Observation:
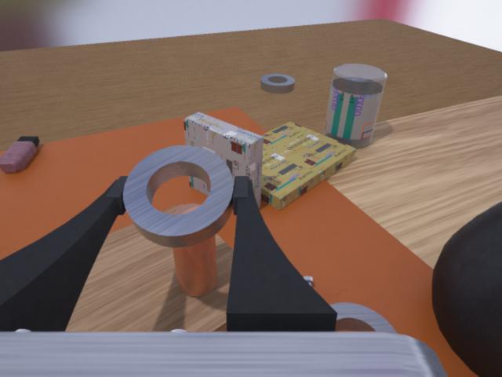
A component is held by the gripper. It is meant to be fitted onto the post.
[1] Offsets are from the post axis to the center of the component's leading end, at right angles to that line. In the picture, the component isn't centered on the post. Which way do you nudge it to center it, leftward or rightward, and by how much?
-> Rightward, 3 mm

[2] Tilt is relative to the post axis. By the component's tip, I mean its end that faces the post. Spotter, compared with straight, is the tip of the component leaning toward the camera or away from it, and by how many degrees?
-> Away from the camera, 20°

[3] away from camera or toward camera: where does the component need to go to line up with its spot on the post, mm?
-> away from camera, 8 mm

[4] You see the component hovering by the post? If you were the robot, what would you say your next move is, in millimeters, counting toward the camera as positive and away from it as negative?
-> -8 mm

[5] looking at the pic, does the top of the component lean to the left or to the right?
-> left
